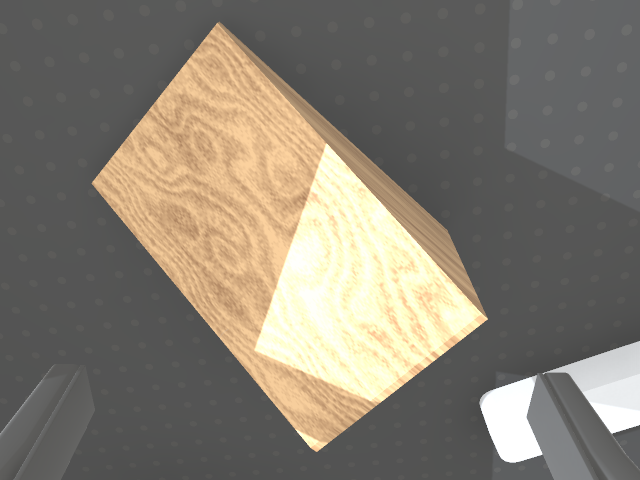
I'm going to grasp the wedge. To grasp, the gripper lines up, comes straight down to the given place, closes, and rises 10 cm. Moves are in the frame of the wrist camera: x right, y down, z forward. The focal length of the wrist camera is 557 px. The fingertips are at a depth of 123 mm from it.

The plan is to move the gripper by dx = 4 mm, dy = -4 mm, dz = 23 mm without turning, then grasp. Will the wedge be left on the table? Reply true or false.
true

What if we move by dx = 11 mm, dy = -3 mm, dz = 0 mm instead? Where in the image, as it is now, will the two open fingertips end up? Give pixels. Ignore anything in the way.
[139, 375] and [580, 383]

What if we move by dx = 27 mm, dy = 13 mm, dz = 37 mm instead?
[239, 399] and [576, 404]

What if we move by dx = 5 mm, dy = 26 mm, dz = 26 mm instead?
[149, 458] and [513, 464]

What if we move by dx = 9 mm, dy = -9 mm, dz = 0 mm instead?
[133, 347] and [573, 355]
